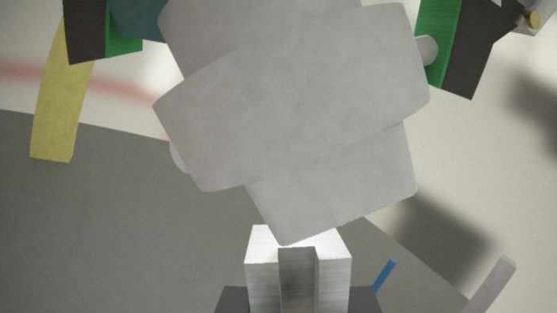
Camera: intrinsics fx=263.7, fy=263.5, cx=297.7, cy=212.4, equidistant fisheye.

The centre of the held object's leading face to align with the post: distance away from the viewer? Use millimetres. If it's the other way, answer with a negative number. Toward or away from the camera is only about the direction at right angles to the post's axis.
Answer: +6.1

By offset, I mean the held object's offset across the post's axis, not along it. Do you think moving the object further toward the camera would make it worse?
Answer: Yes

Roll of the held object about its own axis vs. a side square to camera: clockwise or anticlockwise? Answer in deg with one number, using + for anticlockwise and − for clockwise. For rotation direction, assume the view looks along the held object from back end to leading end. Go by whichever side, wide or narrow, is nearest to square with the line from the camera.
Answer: +3

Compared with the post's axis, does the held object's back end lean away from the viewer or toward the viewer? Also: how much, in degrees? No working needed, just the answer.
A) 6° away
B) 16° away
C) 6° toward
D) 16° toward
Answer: D

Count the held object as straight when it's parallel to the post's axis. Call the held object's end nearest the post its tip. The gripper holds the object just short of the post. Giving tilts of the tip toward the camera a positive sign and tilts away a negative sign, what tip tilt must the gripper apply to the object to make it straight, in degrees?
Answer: +16°

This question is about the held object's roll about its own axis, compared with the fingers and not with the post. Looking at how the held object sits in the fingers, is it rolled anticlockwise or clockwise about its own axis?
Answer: Clockwise

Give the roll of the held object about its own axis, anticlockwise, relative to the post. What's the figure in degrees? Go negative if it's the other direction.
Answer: -1

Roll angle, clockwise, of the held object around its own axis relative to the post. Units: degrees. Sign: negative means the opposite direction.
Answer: +1

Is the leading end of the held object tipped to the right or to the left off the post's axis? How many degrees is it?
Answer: 20° right

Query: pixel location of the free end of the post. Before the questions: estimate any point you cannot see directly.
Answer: [295, 239]

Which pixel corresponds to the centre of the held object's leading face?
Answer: [334, 188]

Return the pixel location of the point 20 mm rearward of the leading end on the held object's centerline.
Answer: [303, 109]

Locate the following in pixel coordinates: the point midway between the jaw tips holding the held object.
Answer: [278, 52]

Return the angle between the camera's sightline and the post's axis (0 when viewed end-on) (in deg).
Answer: 66

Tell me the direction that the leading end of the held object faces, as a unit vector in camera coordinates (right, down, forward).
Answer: [0.38, 0.78, 0.50]

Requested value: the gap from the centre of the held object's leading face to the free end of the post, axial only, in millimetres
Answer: 15.7

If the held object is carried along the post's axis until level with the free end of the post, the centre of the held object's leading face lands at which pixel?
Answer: [333, 248]

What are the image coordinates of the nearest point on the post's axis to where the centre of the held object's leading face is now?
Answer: [293, 183]
